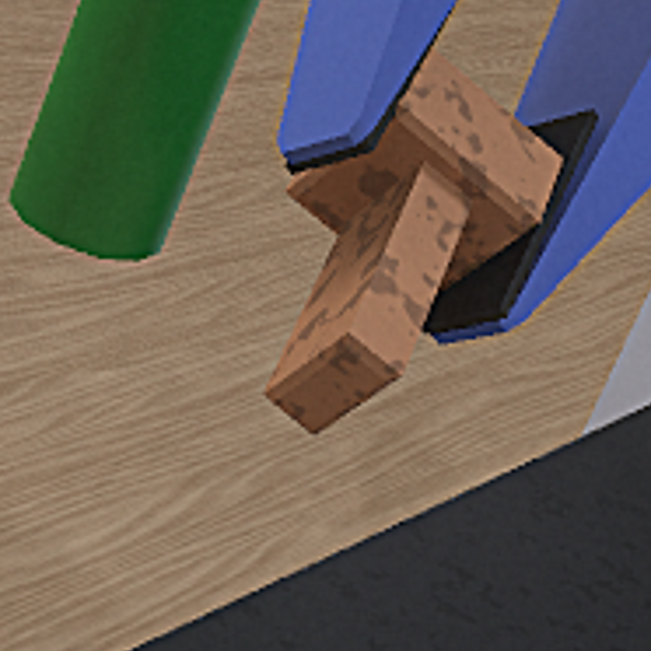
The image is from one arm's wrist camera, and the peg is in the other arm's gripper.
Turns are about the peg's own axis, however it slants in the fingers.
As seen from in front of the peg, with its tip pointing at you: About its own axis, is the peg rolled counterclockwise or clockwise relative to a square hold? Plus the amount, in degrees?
Counterclockwise, 15.6 degrees

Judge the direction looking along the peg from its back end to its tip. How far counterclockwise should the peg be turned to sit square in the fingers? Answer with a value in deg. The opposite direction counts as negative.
15.6

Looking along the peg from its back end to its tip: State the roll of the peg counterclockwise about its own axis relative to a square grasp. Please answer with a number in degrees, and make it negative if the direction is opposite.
-15.6
